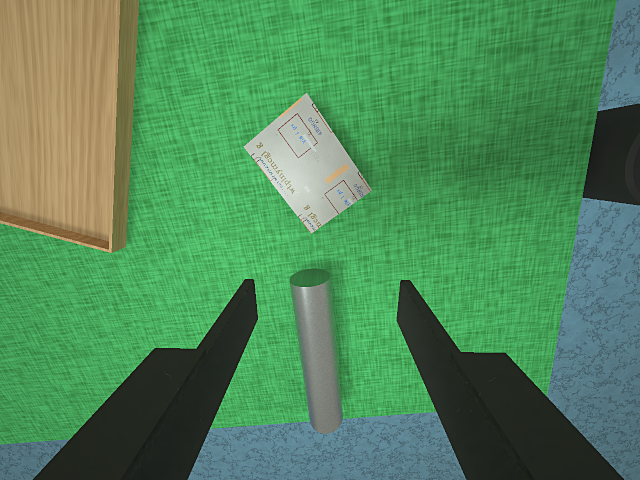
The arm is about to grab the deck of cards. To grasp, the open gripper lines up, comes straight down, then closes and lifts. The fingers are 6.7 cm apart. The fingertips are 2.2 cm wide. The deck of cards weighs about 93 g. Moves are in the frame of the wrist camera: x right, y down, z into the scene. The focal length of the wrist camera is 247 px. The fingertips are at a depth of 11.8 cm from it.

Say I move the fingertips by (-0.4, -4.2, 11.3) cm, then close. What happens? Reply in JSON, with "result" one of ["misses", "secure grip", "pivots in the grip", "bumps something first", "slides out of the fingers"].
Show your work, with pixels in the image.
Open fingertips: (283, 225) and (354, 225)
Their height above the table: 1.3 cm
Way in: clear.
The fingers overlap it by 0.6 cm from their tips.
They meet a corner or a slope.
That's too steep for friction to hold.
Answer: {"result": "slides out of the fingers"}

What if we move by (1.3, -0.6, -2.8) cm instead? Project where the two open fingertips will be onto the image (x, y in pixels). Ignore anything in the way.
(273, 299) and (458, 300)

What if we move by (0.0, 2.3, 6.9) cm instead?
(280, 308) and (368, 308)
